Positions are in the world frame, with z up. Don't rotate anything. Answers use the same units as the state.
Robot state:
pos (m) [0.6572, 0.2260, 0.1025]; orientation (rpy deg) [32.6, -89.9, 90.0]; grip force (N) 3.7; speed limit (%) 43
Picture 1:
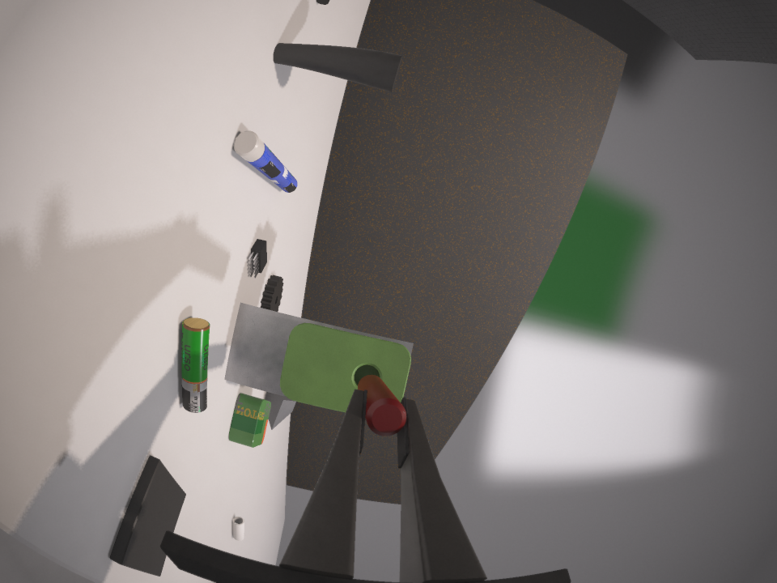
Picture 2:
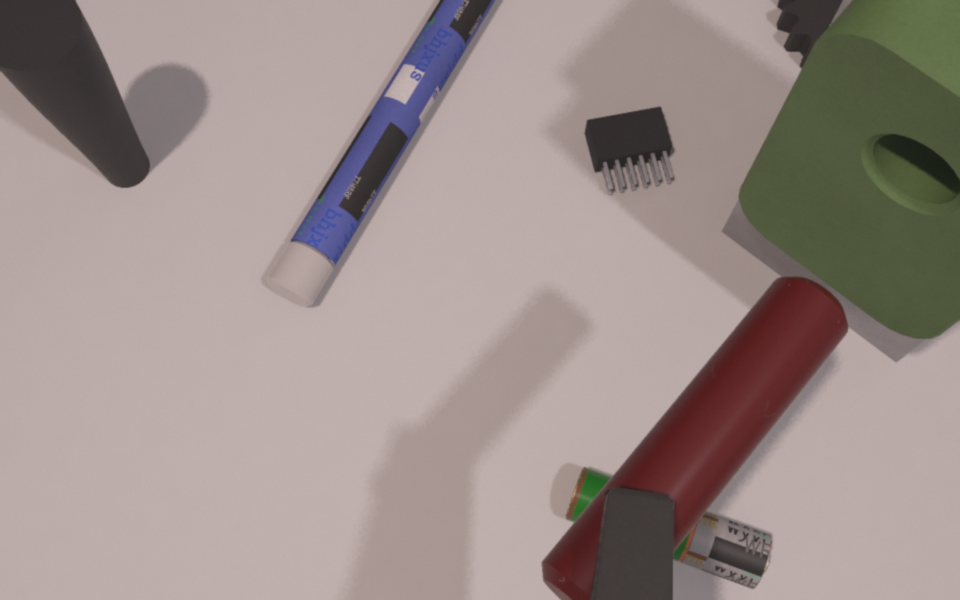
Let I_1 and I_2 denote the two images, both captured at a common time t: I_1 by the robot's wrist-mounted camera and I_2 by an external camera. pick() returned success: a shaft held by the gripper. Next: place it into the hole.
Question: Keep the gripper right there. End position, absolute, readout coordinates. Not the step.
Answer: [0.6572, 0.2260, 0.1025]

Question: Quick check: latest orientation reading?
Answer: [32.6, -89.9, 90.0]
